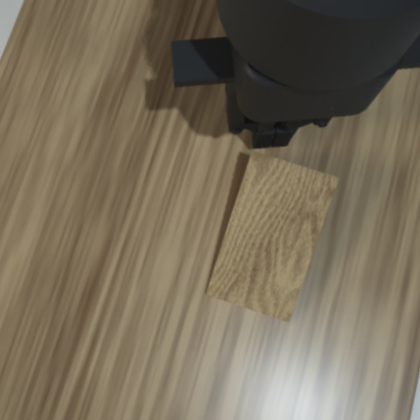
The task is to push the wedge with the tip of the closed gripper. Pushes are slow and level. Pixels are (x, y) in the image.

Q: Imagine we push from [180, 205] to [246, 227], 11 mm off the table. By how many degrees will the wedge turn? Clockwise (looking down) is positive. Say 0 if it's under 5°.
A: -18
